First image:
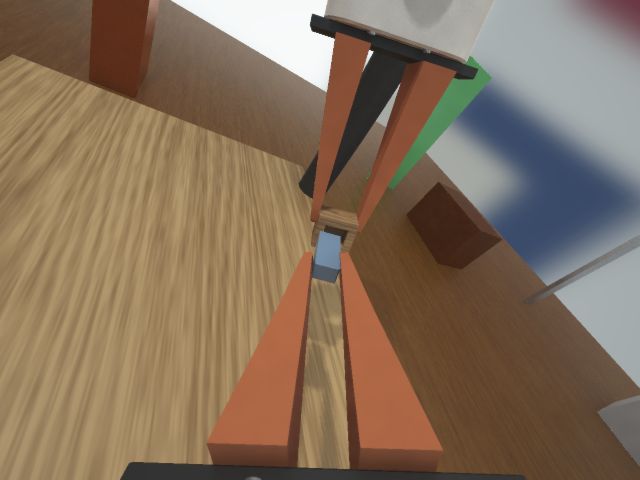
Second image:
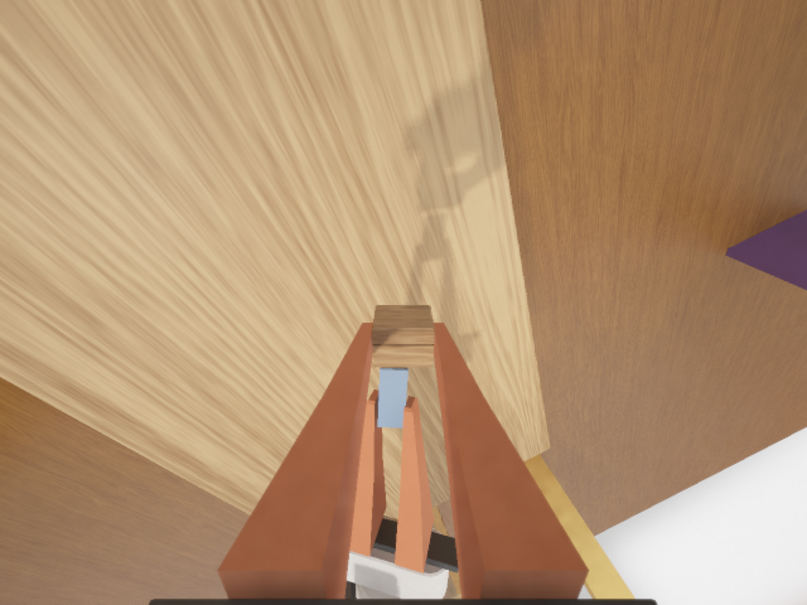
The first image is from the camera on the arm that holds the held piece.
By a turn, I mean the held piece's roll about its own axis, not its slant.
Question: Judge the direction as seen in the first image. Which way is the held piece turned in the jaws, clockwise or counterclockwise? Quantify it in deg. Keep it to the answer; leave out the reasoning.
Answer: Clockwise, 15 degrees
